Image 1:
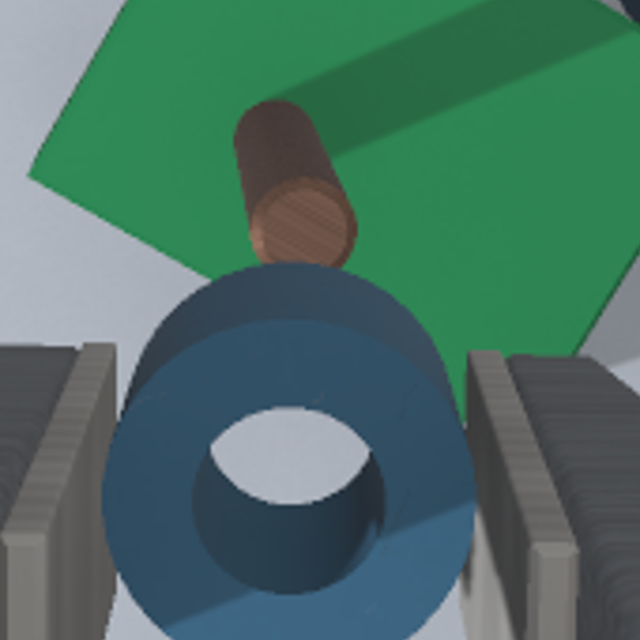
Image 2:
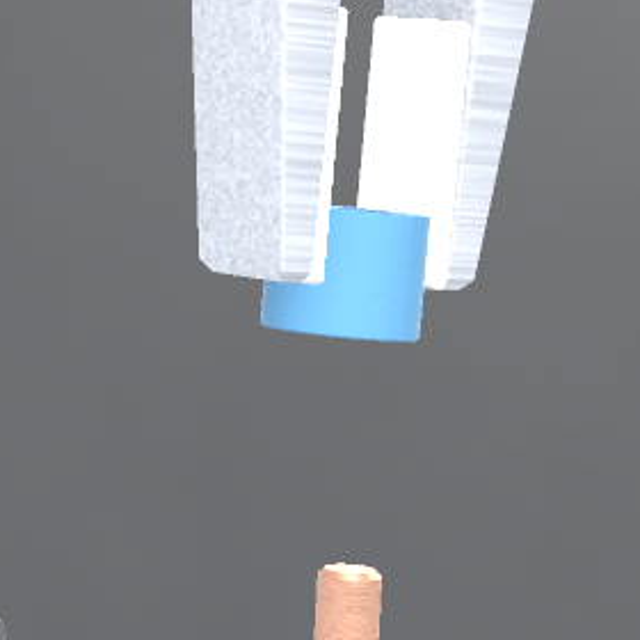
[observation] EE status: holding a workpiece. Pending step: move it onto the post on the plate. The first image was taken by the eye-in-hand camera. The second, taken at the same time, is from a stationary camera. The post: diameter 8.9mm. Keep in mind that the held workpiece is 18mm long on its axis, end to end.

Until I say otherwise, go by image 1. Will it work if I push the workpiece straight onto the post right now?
No. Tilt the workpiece's rear end 3° right, pivoting on its leading end. Shift the workpiece 3 mm right and 7 mm up in the image. Then slide it straight on.
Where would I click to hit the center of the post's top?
(304, 232)
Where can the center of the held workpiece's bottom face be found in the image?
(290, 422)
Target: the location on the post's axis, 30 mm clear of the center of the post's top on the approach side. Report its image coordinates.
(330, 314)
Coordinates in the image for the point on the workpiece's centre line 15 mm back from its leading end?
(289, 489)
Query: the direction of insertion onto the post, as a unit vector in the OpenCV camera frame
[-0.06, -0.17, 0.98]
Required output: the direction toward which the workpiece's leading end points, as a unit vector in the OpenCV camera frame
[0.00, -0.16, 0.99]
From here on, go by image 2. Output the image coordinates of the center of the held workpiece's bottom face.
(339, 332)
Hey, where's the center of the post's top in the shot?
(349, 568)
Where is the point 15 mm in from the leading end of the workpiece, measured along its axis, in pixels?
(348, 227)
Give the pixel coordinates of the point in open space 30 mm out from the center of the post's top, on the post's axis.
(359, 355)
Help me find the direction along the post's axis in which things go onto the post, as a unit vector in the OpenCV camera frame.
[-0.04, 1.00, 0.04]
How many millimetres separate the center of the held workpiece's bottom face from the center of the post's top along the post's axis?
32 mm
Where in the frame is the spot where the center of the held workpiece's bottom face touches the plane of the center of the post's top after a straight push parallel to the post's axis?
(328, 558)
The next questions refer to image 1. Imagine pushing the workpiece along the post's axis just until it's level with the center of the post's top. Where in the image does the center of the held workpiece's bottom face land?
(269, 314)
